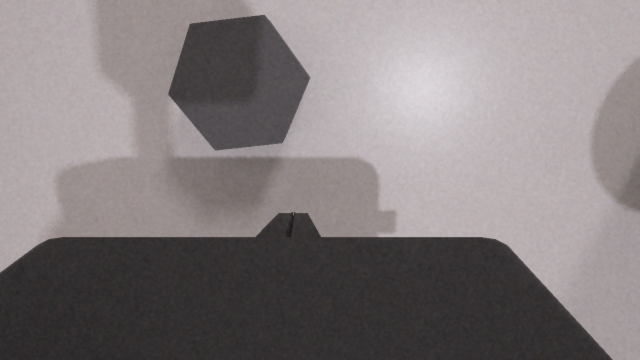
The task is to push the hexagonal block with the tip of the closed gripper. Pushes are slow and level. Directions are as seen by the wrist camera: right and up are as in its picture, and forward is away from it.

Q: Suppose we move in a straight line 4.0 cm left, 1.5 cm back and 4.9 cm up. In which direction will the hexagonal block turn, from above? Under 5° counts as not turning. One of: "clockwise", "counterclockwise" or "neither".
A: clockwise

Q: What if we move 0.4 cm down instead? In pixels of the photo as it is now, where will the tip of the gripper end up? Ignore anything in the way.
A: (293, 228)

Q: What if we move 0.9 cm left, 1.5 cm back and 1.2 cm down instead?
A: (267, 251)

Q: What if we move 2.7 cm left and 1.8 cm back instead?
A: (218, 223)
